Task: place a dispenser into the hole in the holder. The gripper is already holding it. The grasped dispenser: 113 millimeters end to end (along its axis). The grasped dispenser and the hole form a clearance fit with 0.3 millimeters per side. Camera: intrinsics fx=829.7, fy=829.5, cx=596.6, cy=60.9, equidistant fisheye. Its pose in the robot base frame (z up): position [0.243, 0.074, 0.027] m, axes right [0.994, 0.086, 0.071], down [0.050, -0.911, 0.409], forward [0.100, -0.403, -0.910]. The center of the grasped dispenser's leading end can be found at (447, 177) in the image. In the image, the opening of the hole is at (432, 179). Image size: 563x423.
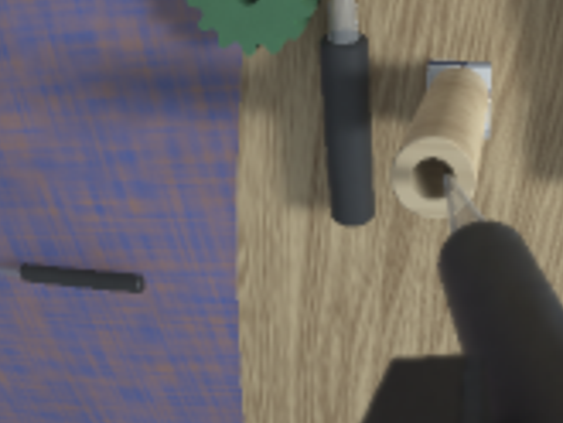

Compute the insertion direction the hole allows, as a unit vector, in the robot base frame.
[0.00, -0.23, -0.97]
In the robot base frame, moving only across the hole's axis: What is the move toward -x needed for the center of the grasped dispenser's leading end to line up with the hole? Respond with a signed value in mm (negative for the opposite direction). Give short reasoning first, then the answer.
Move to the right ≈ -3.0 mm, along [0.97, -0.23, 0.05]
Move away from the viewer ≈ 1.9 mm, along [-0.24, -0.95, 0.22]
x: -3.0 × 0.97 + 1.9 × -0.24 = -3.4 mm
Answer: +3.4
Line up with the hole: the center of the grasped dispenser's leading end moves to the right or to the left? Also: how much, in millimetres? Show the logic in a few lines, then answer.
Leading end at (447, 177), hole at (432, 179)
Gap along the axis ≈ 1.6 mm
Pushed straight in, it lands at (448, 175)
Its miss has a component of 13.7 px to the right
Scale that way ≈ 4.5 px/mm
Offset = 13.7 / 4.5 = 3.0 mm
Answer: left, 3.0 mm
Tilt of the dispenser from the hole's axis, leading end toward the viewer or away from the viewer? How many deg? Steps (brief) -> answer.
Leading end at (447, 177)
50 mm back along its center line: (485, 266)
If it were straight, that would be at (423, 277)
The difference has a component of 23.7 px toward the viewer
At about 5.45 px/mm, that's 23.7 / 5.45 = 4.3 mm
Its back end leans asin(4.3 / 50) = 5° that way, so its leading end points away from the viewer
Answer: away, 5°
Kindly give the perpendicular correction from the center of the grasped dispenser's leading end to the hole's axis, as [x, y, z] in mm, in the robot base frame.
[-3.4, -1.1, 0.3]
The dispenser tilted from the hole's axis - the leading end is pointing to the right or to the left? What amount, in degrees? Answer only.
left, 11°
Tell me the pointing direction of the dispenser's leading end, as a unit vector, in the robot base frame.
[-0.20, -0.26, -0.94]
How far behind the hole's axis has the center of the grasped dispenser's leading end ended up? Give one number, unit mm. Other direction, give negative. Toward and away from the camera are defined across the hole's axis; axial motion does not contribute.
-1.9
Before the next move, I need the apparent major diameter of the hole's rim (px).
45 px
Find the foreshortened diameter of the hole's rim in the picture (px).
42 px
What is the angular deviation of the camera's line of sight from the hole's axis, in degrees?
20°
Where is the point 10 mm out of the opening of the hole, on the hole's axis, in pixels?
(428, 194)
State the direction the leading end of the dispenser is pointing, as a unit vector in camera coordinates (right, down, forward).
[-0.29, -0.16, 0.94]
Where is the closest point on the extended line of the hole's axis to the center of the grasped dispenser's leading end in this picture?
(432, 181)
